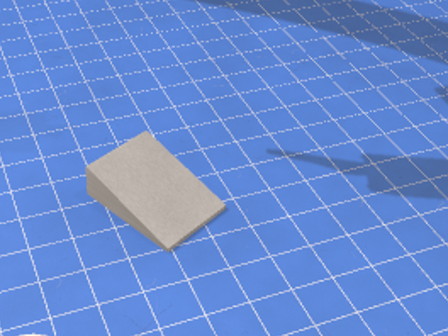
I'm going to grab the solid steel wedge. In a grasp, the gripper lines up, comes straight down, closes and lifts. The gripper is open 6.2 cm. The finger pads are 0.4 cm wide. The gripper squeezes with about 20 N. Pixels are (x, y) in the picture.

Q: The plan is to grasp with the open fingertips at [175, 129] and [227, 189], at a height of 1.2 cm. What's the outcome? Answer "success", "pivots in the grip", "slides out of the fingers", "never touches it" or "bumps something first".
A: never touches it
